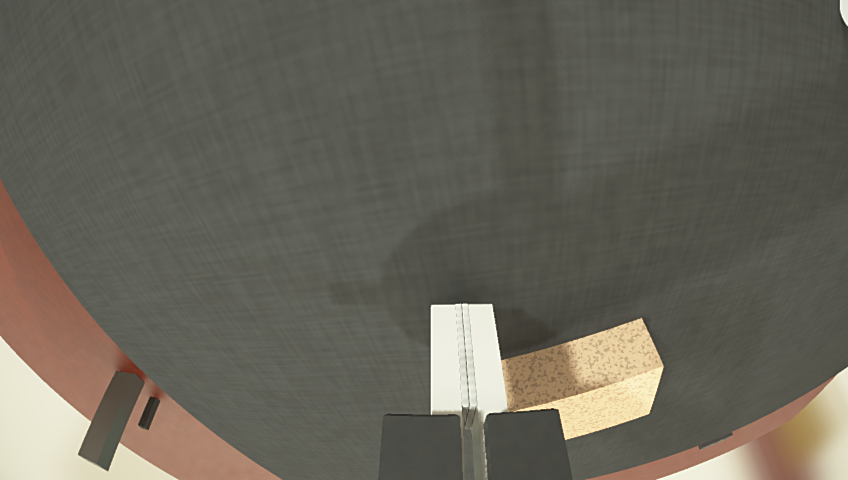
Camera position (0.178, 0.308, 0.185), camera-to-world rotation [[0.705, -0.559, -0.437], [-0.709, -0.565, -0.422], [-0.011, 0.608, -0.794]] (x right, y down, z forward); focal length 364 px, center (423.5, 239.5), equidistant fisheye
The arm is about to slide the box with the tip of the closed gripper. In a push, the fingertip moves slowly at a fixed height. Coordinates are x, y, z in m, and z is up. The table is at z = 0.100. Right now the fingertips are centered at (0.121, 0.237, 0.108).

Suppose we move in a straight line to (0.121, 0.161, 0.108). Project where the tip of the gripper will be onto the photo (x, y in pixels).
(565, 390)

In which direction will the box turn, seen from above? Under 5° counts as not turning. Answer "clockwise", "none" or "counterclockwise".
counterclockwise

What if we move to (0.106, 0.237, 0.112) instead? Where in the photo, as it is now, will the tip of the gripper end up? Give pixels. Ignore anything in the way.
(426, 349)

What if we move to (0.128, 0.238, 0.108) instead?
(471, 307)

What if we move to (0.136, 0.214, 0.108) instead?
(533, 328)

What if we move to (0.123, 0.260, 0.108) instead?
(411, 281)
